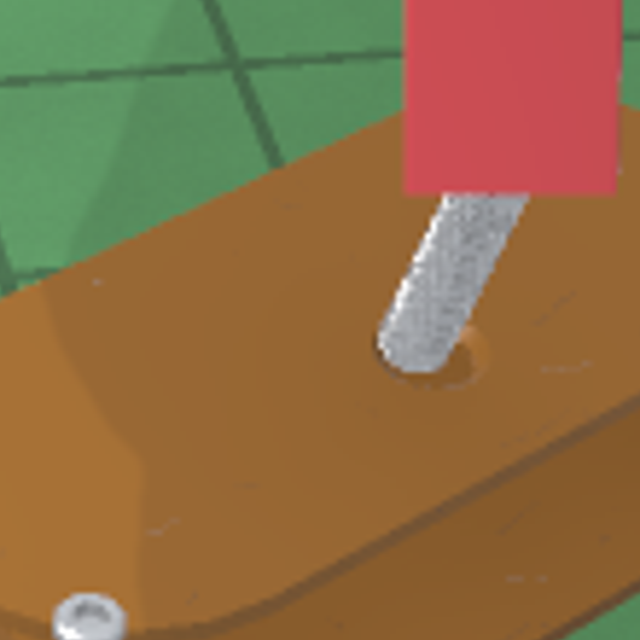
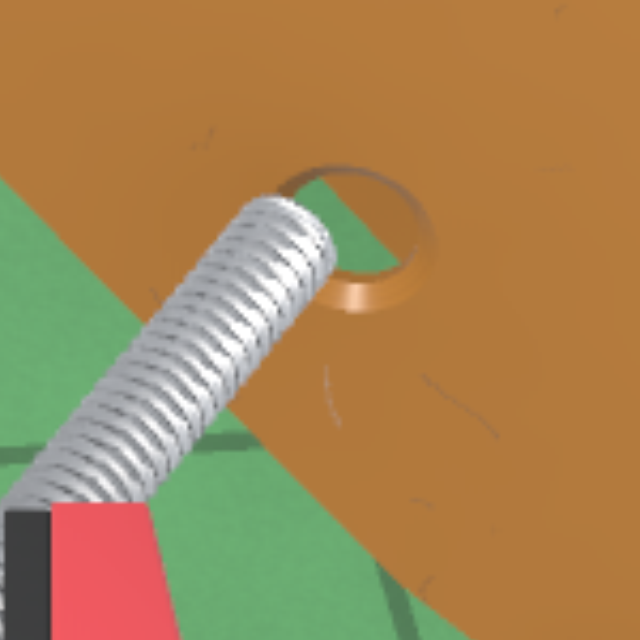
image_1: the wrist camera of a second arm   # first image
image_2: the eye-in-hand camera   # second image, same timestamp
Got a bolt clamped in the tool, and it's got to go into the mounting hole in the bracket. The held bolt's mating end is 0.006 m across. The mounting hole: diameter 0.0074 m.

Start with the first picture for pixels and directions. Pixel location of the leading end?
(414, 343)

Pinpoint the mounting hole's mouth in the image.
(432, 350)

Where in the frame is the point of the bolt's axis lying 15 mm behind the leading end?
(461, 246)

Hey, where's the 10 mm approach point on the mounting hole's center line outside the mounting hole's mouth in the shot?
(447, 255)

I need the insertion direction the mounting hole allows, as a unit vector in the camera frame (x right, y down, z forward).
[-0.15, 0.79, 0.60]

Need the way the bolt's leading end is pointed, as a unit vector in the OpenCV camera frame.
[-0.29, 0.54, 0.79]

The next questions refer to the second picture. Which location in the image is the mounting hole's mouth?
(348, 239)

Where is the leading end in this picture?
(291, 236)

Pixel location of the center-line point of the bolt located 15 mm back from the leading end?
(142, 418)

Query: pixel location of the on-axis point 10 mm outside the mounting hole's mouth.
(310, 353)

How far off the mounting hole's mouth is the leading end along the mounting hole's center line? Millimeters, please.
2.7 mm

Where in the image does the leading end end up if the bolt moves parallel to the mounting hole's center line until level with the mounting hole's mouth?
(302, 205)

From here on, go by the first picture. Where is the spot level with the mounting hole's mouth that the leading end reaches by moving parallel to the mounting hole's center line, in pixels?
(409, 369)

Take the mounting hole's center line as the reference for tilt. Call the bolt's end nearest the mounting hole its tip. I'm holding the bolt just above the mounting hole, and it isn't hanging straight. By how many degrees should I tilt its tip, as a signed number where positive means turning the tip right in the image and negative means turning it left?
10°

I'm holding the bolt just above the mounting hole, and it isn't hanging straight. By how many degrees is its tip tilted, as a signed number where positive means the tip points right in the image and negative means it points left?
-10°

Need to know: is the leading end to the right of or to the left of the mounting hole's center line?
Left

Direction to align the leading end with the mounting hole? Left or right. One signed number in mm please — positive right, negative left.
1.5

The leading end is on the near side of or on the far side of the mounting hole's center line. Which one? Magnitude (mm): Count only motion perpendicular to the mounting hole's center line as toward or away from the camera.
2.8 mm to the near side

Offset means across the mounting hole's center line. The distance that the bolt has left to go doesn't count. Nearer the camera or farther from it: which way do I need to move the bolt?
Farther from it.

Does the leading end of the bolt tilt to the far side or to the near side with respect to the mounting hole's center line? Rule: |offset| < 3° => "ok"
Far side

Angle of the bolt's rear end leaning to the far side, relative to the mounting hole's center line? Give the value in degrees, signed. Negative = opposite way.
-18

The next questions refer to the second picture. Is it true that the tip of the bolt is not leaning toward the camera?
No

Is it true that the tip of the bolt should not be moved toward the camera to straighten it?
Yes
